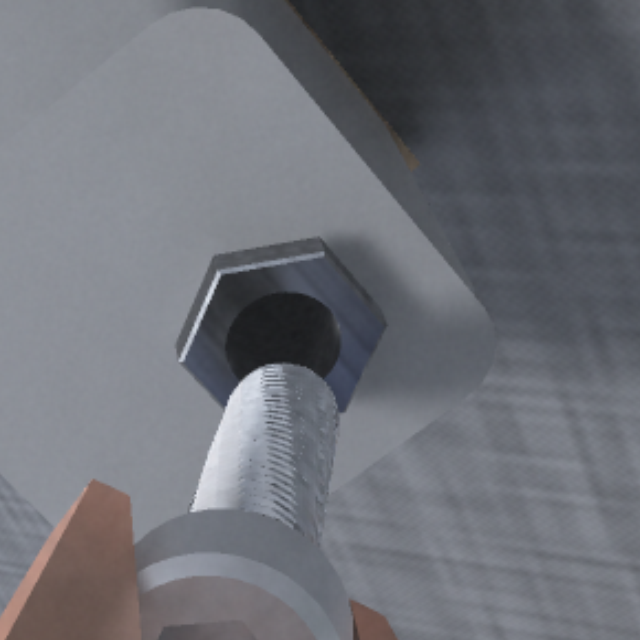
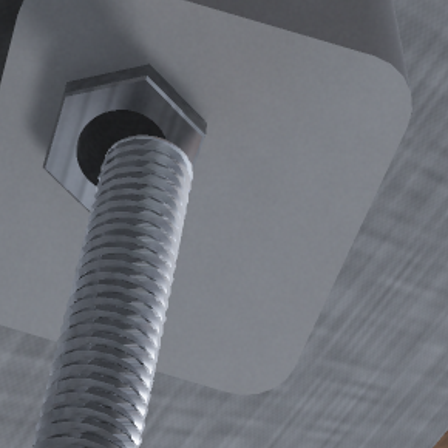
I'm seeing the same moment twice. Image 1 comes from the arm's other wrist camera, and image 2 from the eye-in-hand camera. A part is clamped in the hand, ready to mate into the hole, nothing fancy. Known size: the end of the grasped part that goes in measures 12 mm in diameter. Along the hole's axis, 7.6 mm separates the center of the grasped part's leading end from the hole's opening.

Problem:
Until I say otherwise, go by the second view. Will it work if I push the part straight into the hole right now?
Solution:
Not yet. Tilt the part's rear end 18.3 degrees to the near side, pivoting on its tip. Move the part 4 mm left and 2 mm to the far side. Then guide it straight in.
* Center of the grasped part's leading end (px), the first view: [283, 415]
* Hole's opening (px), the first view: [283, 344]
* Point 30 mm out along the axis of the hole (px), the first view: [328, 489]
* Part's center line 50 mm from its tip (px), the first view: [239, 581]
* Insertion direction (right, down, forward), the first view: [-0.07, -0.44, 0.89]
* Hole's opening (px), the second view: [122, 152]
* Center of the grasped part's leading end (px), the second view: [148, 166]
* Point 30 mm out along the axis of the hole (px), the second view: [97, 263]
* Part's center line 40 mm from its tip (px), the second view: [93, 413]
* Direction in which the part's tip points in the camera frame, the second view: [0.23, -0.79, 0.57]
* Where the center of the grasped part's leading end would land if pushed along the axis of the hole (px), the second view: [152, 141]
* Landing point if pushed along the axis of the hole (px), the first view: [274, 381]
